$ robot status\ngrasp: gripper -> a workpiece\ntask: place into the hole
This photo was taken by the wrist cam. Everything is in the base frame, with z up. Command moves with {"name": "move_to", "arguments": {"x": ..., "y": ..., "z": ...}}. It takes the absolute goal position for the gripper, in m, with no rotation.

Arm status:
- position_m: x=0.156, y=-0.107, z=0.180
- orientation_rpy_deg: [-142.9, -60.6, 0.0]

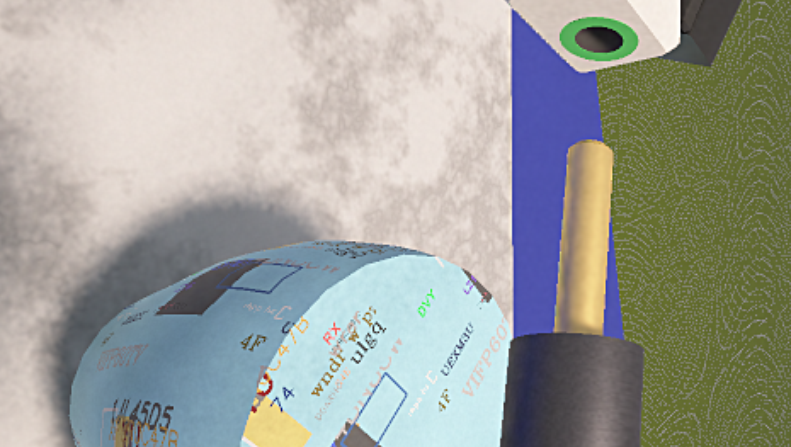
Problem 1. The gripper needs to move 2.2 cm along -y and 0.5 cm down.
{"name": "move_to", "arguments": {"x": 0.156, "y": -0.129, "z": 0.175}}
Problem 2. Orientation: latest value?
[-142.9, -60.6, 0.0]
